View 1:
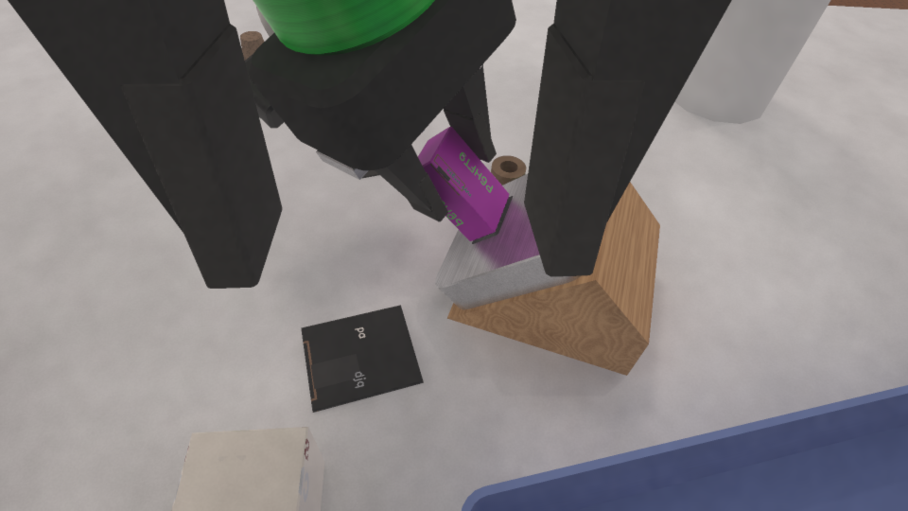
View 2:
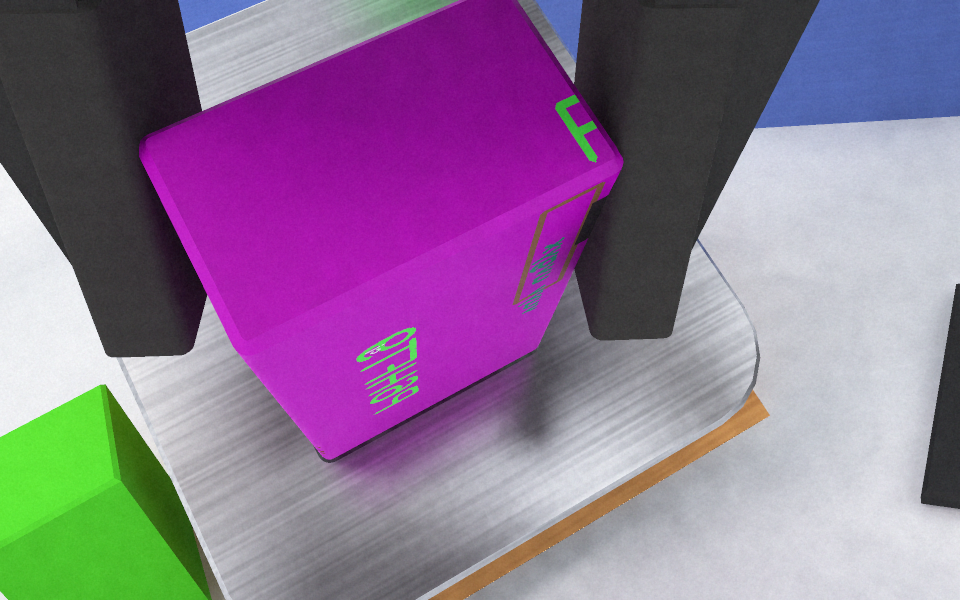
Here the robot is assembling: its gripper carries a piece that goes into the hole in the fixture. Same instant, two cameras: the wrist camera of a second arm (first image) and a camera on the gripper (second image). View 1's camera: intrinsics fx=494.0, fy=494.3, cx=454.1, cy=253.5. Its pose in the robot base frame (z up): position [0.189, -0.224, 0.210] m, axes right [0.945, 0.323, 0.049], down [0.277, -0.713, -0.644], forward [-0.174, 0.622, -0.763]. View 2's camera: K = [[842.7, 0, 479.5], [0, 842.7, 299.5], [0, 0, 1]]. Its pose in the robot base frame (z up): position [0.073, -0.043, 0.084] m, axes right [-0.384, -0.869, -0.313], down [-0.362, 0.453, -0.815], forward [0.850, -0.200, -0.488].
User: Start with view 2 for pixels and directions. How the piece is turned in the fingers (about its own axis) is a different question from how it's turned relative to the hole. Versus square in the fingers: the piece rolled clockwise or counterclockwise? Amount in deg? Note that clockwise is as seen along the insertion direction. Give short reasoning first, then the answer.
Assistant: Across its tip, its midline runs from (298, 395) to (500, 290)
Square in the fingers, that would run from (287, 345) to (515, 337)
So it's rolled about 27° counterclockwise
So: 27 deg counterclockwise

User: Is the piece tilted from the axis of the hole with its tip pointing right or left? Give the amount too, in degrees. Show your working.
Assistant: Tip at (402, 341)
30 mm back along its center line: (393, 244)
If it were straight, that would be at (390, 245)
The difference has a component of 2.5 px right
At about 11.96 px/mm, that's 2.5 / 11.96 = 0.2 mm
Its tail end leans asin(0.2 / 30) = 0° that way
So: 0 deg
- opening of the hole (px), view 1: (492, 219)
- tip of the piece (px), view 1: (490, 218)
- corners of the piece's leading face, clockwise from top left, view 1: (486, 205), (509, 195), (494, 232), (471, 241)
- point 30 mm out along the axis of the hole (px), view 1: (454, 176)
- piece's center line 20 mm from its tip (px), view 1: (465, 190)
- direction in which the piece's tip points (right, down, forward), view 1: [0.64, 0.64, 0.42]
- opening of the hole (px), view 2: (401, 342)
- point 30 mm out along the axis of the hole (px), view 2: (389, 248)
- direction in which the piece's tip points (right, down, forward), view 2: [-0.06, 0.32, 0.95]
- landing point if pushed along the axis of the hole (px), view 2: (403, 344)
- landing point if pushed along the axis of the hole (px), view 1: (492, 219)
